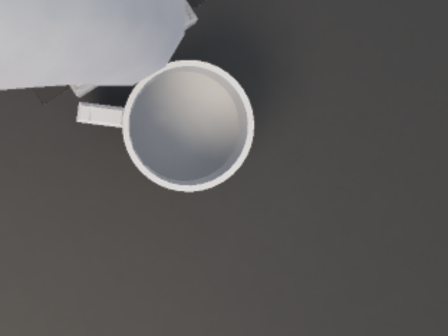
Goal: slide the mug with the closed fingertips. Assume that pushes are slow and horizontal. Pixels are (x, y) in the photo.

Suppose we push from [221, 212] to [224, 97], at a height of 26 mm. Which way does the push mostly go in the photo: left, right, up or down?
up

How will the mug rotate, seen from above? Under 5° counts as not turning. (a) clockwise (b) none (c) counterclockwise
c
